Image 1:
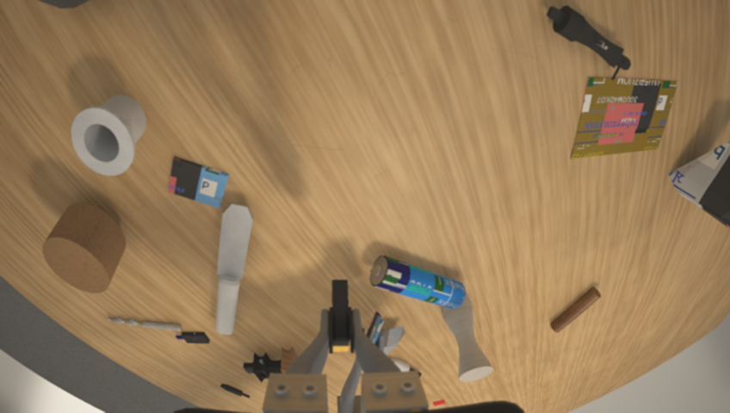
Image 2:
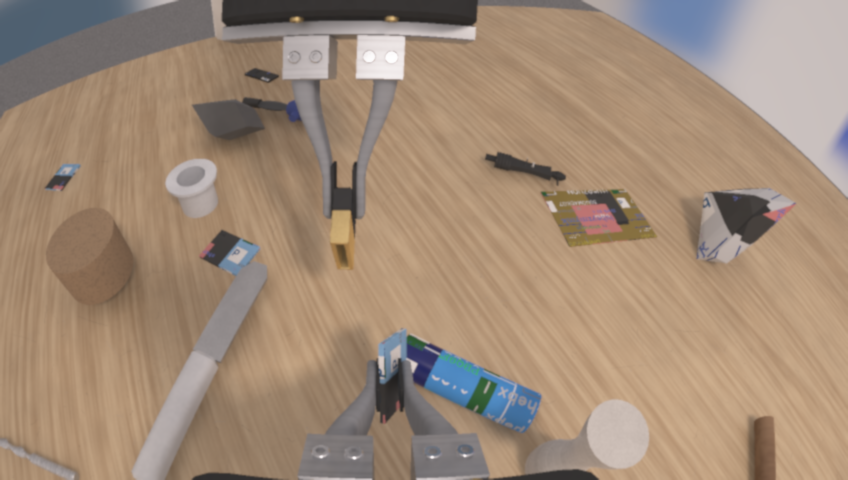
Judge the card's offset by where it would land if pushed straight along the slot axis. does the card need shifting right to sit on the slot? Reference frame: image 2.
no
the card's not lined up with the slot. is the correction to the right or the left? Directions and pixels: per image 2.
to the left
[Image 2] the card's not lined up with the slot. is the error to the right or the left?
to the right
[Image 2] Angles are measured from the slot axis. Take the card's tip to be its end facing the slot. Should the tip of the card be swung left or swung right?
It should be swung right.
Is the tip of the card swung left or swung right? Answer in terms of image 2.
It's swung left.
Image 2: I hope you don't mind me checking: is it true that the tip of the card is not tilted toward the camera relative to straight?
No
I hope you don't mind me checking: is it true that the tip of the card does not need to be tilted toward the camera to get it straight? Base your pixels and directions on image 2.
Yes
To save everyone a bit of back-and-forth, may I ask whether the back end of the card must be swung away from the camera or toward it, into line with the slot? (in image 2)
Toward
